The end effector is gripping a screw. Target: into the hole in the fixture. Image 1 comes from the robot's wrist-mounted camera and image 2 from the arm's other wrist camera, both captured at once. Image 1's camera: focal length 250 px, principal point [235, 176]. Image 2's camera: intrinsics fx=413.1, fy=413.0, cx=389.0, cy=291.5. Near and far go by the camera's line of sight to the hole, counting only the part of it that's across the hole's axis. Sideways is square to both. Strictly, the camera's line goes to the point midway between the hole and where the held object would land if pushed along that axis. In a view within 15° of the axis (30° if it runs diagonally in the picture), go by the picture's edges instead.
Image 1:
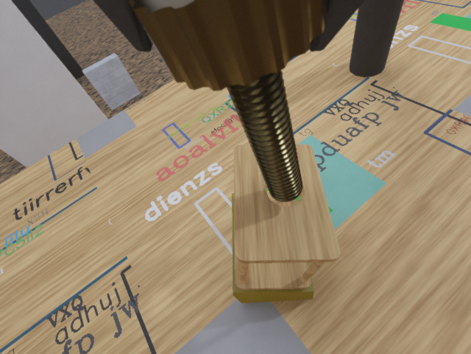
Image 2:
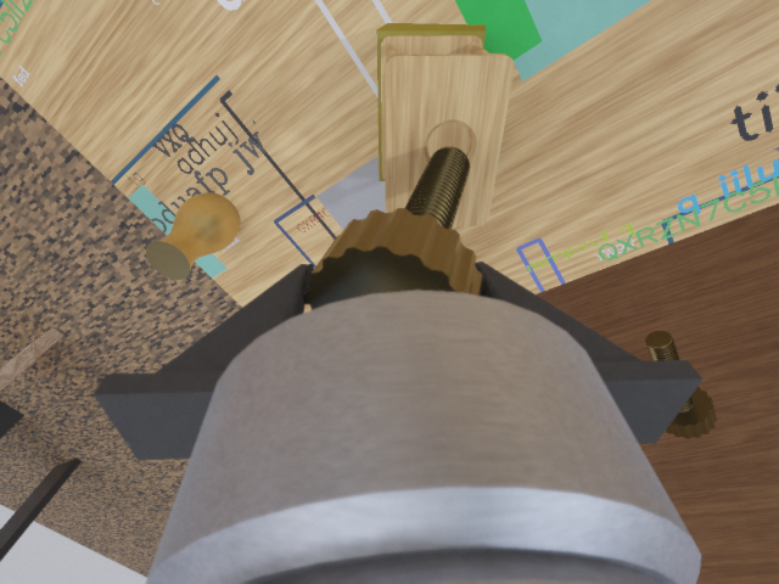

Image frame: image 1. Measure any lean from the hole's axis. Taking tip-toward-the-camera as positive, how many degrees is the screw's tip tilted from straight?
-8 degrees
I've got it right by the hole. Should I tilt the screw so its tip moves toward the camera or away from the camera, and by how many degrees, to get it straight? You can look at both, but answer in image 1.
Tip toward the camera, 8°
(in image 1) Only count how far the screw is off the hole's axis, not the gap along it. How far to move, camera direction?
5.5 mm away from the camera.
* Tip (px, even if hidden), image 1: [285, 187]
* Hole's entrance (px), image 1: [284, 189]
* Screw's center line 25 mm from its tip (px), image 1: [278, 162]
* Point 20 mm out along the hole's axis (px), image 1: [289, 170]
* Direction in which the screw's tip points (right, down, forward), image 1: [0.31, 0.54, 0.78]
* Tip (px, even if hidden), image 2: [449, 166]
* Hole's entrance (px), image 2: [450, 147]
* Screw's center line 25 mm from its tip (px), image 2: [440, 189]
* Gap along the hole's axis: 10.4 mm
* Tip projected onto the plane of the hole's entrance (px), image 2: [446, 158]
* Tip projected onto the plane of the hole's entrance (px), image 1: [283, 197]
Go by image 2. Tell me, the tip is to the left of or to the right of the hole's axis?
Left
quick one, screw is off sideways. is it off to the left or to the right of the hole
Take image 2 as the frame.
to the left
